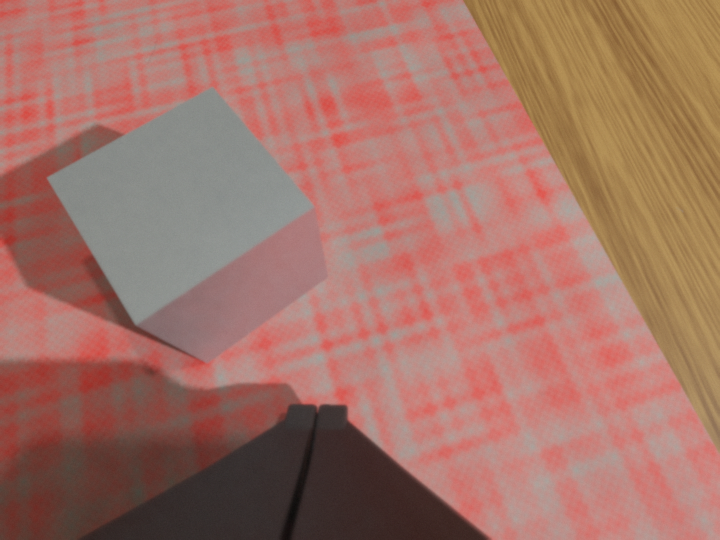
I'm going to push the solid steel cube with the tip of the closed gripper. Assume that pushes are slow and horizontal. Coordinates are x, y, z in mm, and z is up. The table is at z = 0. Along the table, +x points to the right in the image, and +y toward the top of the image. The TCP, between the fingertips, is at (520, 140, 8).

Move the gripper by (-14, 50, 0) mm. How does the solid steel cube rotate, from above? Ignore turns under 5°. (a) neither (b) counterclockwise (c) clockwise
b
